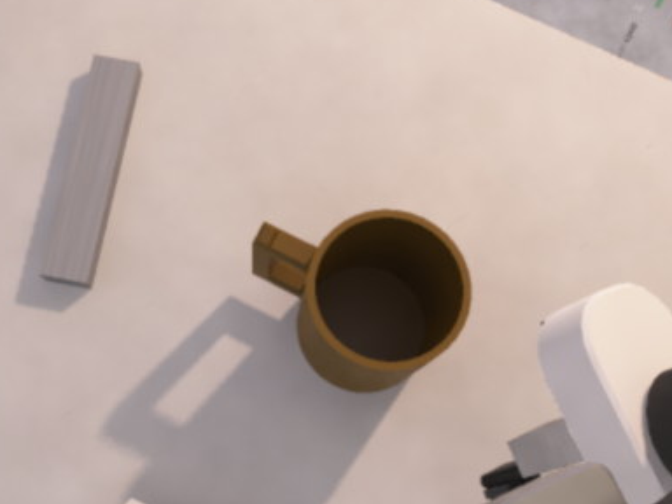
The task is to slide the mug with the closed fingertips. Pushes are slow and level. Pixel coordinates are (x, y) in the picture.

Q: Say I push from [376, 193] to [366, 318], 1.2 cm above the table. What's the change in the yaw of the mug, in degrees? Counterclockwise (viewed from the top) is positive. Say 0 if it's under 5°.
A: -27
